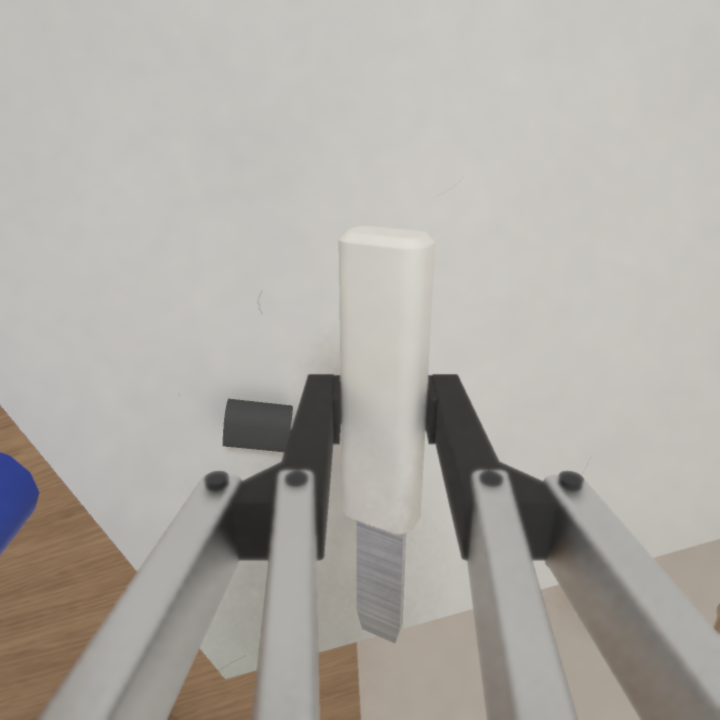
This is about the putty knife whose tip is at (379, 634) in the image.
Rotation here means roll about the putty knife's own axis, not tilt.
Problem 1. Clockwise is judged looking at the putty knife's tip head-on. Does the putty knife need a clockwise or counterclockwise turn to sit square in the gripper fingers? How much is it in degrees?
clockwise, 28°
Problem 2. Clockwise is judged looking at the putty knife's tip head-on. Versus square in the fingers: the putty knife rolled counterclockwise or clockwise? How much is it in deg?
counterclockwise, 28°
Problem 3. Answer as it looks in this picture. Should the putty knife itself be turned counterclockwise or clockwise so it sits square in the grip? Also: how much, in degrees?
counterclockwise, 28°
